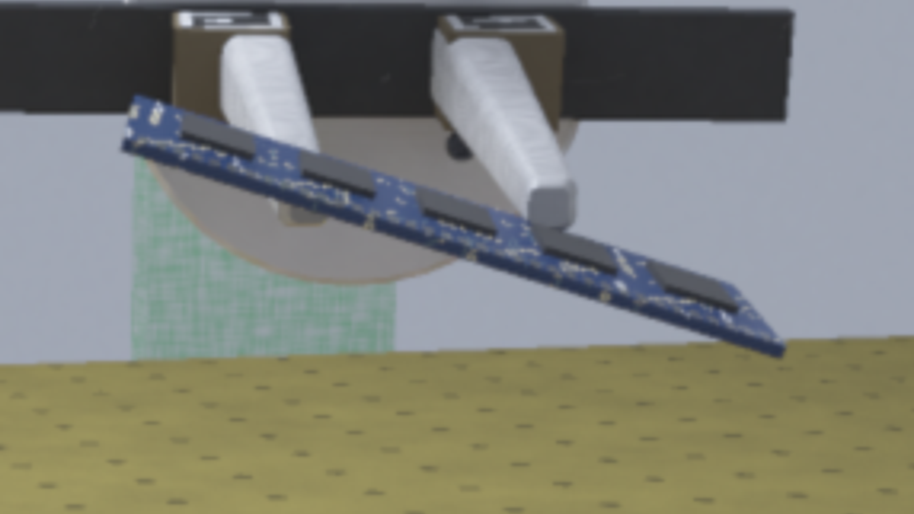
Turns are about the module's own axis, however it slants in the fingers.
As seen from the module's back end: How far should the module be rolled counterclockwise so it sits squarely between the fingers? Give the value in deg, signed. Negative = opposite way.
-17
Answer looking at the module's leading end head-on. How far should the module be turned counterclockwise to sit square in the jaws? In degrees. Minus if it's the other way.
17
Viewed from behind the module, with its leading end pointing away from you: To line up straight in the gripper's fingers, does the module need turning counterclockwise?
no
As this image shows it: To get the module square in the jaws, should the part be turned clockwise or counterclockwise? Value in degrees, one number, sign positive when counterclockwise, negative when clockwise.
17
